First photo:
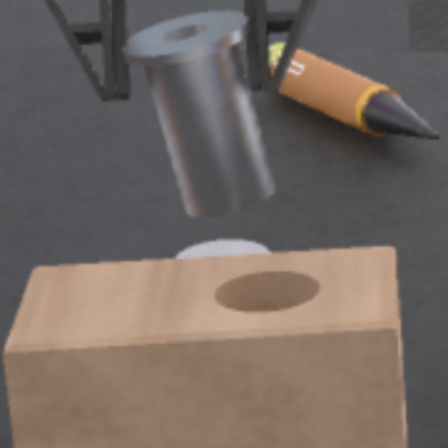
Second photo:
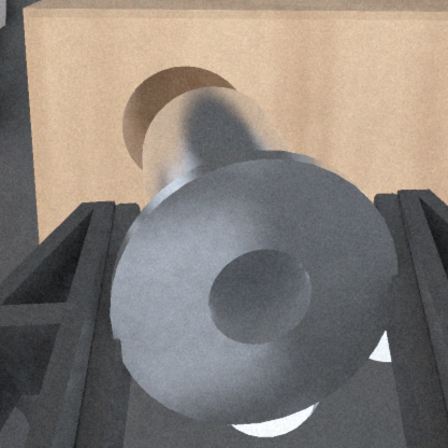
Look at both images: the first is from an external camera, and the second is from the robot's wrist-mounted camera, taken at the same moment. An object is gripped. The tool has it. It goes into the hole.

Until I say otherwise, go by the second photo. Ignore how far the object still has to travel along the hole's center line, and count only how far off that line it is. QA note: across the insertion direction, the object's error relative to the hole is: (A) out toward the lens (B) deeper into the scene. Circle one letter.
A
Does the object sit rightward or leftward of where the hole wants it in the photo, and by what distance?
Rightward, 4 mm
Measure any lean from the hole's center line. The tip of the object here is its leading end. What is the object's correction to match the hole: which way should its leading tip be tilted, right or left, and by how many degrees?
Right, 10 degrees
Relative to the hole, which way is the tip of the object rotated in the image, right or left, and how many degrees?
Left, 10 degrees
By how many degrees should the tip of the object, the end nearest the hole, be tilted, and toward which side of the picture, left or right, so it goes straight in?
10° to the right
